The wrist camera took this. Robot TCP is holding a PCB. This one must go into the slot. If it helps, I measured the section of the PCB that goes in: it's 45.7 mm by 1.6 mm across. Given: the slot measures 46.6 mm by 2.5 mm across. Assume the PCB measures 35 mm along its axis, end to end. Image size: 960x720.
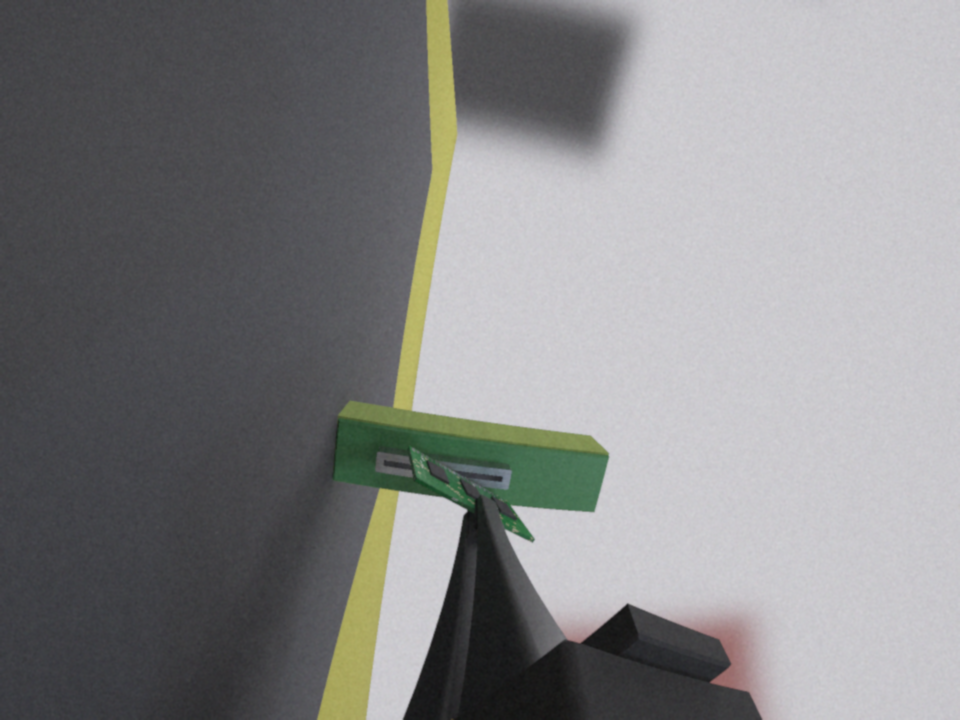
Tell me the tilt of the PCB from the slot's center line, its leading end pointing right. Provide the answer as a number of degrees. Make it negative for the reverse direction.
-7
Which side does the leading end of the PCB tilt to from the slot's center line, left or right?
Left
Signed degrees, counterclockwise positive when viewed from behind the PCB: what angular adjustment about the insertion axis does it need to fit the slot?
+24
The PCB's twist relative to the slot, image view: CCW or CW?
CW
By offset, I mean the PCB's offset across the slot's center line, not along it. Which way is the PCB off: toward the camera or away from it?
Away from the camera, 1.5 mm.
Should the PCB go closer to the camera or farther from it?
Closer
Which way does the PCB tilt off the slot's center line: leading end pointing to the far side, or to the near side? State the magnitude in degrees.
3 deg to the far side
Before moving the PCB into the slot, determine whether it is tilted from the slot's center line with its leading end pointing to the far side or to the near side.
Far side
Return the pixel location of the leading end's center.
(459, 476)
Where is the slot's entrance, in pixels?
(443, 471)
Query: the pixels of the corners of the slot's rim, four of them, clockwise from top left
(384, 459), (503, 476), (502, 482), (383, 465)
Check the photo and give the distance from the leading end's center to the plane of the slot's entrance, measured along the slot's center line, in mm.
2.0
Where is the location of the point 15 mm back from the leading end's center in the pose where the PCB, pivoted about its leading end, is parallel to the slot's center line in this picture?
(460, 492)
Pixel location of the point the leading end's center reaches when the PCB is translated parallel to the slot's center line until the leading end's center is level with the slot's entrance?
(458, 474)
